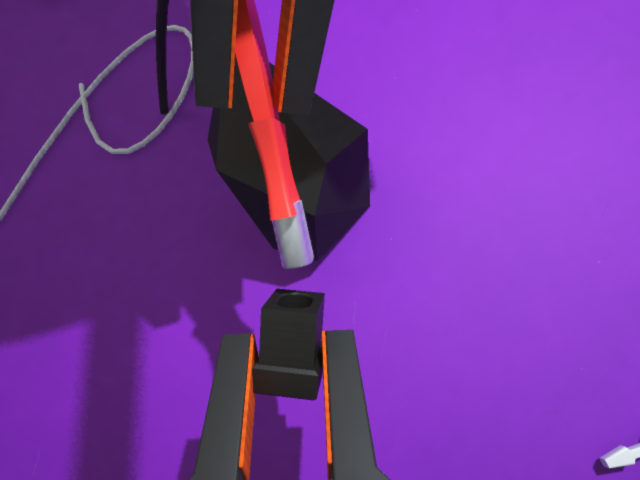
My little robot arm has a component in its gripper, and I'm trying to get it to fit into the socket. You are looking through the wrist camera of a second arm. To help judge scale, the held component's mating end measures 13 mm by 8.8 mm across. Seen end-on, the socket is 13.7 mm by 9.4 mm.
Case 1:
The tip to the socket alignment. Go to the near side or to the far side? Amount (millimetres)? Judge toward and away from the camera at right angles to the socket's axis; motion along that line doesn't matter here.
Near side, 4.7 mm
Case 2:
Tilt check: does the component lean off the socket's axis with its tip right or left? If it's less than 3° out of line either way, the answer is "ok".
Right
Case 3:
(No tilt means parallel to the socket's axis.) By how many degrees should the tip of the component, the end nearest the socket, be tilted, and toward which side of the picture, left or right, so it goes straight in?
15° to the left
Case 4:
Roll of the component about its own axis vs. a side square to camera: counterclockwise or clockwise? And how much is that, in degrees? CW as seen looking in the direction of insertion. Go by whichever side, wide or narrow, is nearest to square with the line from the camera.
Clockwise, 10°
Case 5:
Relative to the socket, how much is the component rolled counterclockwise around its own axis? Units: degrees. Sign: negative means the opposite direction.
2
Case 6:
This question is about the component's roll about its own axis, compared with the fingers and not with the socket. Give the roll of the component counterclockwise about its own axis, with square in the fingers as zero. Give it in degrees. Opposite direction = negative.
-23
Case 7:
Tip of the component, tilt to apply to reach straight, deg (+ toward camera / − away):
-2°
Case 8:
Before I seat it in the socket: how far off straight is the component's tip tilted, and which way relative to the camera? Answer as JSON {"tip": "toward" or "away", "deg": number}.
{"tip": "toward", "deg": 2}
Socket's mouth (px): [295, 300]
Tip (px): [298, 263]
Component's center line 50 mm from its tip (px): [259, 87]
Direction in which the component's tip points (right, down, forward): [0.21, 0.97, 0.14]
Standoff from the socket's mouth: 9.6 mm
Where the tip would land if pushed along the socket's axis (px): [296, 295]
